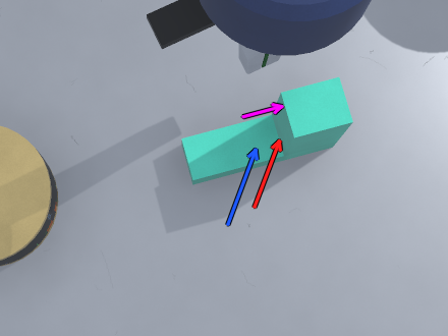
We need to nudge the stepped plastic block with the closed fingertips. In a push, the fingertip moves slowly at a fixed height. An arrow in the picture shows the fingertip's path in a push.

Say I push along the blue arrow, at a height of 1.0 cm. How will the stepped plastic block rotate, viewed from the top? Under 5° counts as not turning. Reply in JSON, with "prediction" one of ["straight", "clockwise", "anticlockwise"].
{"prediction": "clockwise"}
